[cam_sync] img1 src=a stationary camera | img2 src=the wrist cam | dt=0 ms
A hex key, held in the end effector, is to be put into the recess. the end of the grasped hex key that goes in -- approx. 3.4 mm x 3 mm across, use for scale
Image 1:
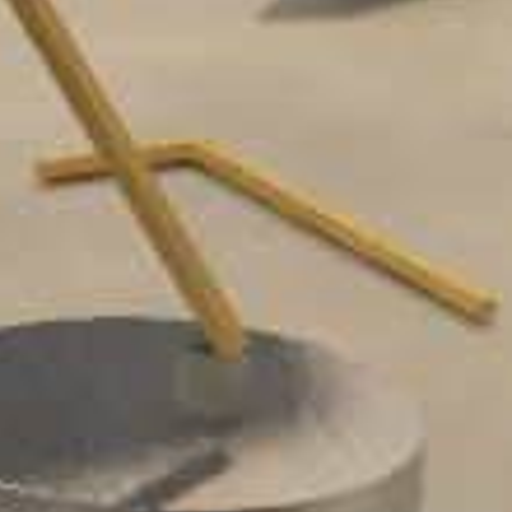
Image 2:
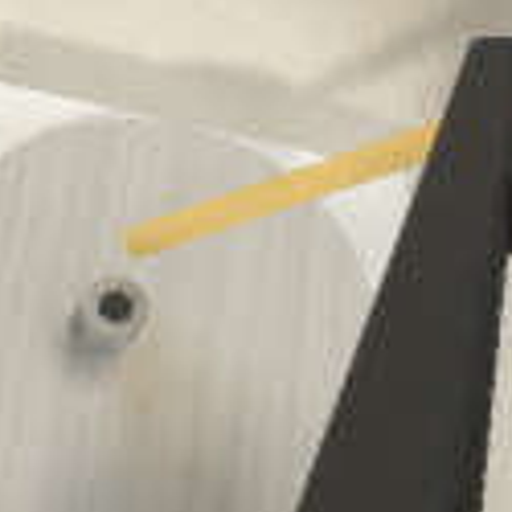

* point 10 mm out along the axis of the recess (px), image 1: (220, 239)
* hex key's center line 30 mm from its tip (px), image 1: (68, 69)
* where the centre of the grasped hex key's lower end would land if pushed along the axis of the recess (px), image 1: (232, 371)
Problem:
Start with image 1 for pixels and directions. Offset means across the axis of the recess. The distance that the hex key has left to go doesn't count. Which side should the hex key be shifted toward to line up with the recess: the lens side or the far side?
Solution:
the far side
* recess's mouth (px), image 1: (215, 348)
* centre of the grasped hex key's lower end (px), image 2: (134, 243)
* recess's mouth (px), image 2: (116, 307)
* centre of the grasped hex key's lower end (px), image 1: (234, 348)
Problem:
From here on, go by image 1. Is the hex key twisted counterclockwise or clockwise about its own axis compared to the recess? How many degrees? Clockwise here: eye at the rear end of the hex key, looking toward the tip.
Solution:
Hard to tell from this view: somewhere between 20° clockwise and 9° counterclockwise. A closer look or another angle would help.
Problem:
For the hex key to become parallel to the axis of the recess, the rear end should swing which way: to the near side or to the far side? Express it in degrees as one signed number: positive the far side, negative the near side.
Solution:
11
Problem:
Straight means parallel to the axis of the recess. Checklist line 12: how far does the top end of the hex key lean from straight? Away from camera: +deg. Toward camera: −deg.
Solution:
-11°
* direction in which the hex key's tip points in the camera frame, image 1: [0.41, 0.69, 0.60]
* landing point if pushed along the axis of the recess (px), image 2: (128, 252)
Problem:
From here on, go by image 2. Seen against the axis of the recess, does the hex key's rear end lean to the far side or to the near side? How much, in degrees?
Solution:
far side, 12°
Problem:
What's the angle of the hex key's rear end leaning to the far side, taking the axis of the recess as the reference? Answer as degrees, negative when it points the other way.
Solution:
12
